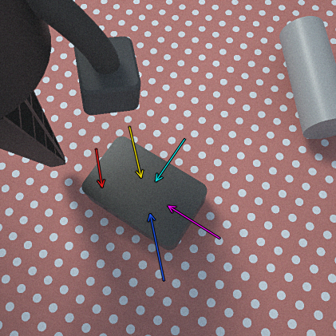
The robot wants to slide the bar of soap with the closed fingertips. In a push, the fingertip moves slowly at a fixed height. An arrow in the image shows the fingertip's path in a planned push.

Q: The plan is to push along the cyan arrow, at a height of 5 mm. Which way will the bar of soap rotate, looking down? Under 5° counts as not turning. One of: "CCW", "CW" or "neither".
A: neither

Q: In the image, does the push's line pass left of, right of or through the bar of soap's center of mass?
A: Through it

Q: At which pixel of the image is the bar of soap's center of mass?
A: (145, 192)

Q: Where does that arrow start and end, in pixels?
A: From (184, 139) to (156, 180)
